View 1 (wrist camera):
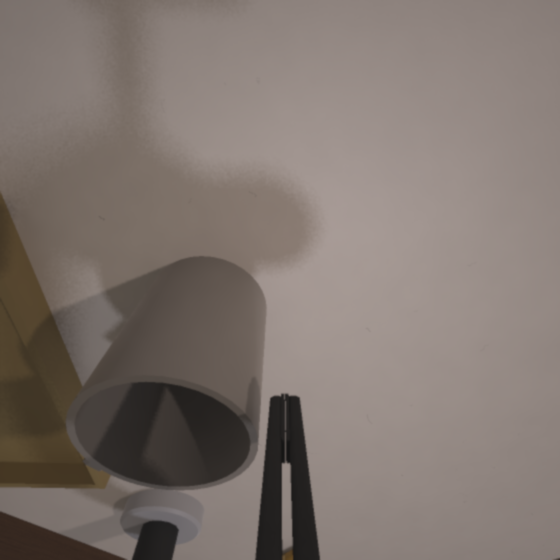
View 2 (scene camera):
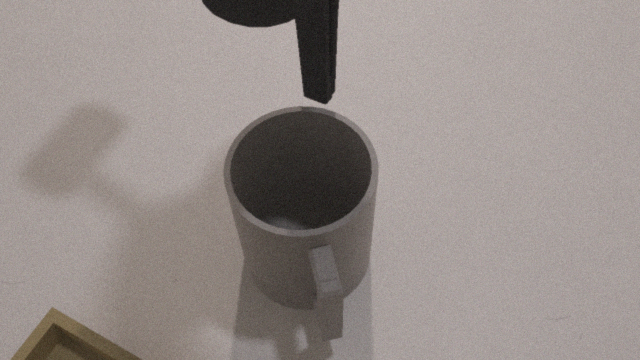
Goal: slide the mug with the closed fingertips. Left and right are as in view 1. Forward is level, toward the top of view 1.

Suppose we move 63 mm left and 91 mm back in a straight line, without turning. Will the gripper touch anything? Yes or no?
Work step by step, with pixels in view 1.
Path of the gripper's tip: (285, 405) to (174, 510)
Height above the table: 93 mm to 93 mm
After 10 mm, a finger hits the mug at (252, 475).
Answer: Yes
